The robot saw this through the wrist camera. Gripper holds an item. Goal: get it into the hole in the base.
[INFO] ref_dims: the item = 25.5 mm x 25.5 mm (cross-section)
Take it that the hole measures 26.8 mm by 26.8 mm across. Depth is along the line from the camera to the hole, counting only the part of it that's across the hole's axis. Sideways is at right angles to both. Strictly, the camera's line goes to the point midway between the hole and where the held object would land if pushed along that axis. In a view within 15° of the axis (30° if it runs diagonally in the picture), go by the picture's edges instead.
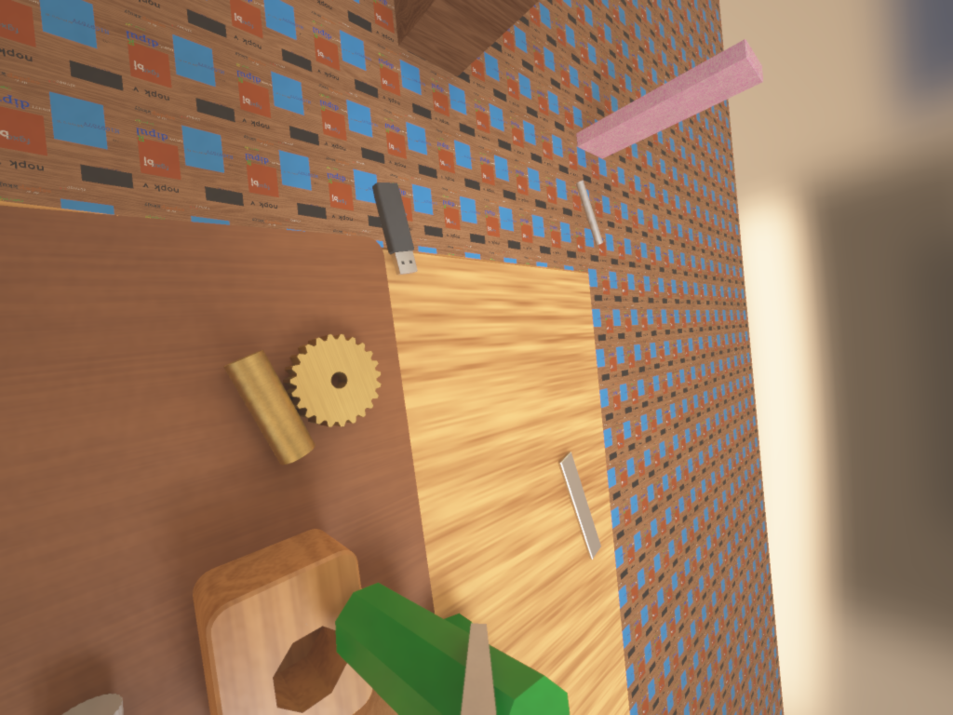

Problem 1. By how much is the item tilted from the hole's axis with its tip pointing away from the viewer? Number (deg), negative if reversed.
6

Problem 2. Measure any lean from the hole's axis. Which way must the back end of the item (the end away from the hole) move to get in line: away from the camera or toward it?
Away from the camera

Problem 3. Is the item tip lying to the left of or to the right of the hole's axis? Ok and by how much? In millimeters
22 mm right

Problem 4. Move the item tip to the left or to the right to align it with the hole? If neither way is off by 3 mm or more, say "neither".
Left

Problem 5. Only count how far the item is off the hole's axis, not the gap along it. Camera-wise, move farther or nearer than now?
Farther

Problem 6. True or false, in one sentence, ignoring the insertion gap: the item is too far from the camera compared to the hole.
False, it is not too far from the camera.
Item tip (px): (368, 622)
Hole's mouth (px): (312, 668)
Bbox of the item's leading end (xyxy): [335, 584, 397, 662]
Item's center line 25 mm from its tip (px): (400, 646)
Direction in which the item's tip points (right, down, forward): [-0.64, 0.17, 0.75]
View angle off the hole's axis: 37 deg

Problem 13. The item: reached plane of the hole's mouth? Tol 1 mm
No
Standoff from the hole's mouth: 10 mm
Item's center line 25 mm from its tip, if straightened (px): (401, 654)
